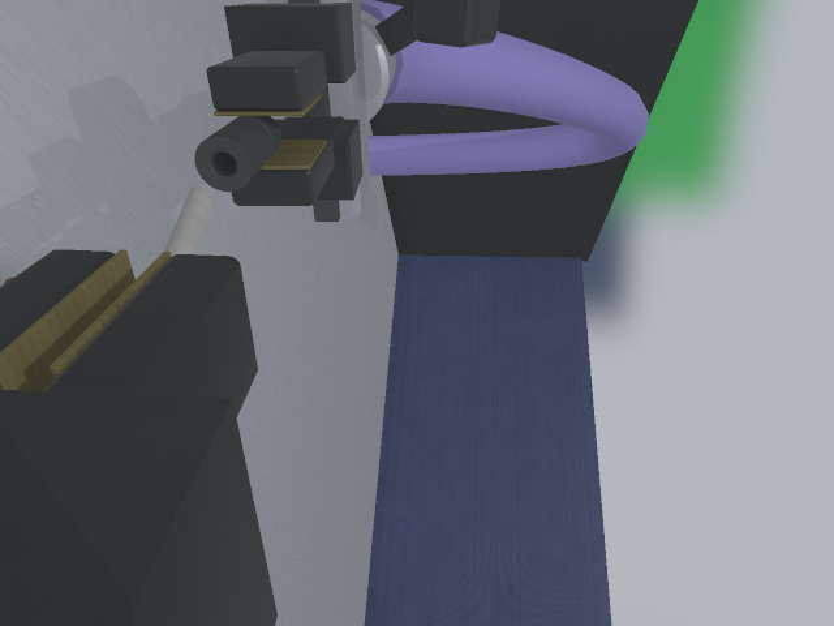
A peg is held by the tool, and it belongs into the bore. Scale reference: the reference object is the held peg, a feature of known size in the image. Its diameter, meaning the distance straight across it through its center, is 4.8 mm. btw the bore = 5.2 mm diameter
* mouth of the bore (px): [223, 165]
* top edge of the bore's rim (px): [220, 152]
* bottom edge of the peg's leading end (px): [204, 206]
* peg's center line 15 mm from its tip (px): [184, 242]
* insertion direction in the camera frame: [0.01, -0.53, 0.85]
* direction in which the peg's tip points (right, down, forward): [-0.10, -0.69, 0.71]
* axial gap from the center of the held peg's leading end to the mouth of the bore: 12.7 mm
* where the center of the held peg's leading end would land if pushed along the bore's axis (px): [223, 175]

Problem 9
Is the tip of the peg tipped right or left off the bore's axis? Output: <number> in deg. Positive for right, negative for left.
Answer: -6

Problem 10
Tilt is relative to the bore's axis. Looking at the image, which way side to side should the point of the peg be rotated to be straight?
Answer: Right

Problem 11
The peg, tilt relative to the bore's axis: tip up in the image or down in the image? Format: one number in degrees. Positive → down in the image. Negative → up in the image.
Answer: -12

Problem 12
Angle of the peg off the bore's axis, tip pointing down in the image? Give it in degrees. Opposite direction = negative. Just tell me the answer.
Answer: -12

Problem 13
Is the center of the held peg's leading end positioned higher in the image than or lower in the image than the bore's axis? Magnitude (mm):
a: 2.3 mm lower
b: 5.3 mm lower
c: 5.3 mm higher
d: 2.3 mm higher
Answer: a
